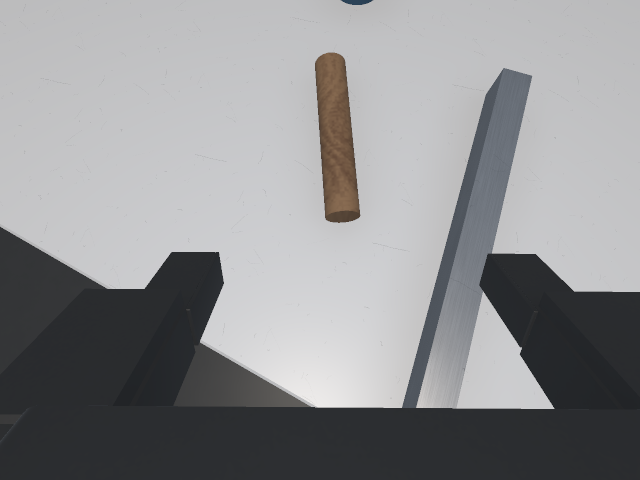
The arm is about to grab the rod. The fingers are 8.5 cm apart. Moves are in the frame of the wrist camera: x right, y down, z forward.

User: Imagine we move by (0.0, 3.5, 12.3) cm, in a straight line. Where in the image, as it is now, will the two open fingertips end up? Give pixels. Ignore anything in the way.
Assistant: (273, 305) and (398, 306)

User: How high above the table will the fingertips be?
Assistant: 0.3 cm

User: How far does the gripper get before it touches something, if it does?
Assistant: About 10.2 cm

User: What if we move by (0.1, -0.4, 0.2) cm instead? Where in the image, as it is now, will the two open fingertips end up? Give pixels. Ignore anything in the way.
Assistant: (224, 256) and (481, 257)

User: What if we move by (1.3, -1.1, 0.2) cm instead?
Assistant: (263, 234) and (520, 236)
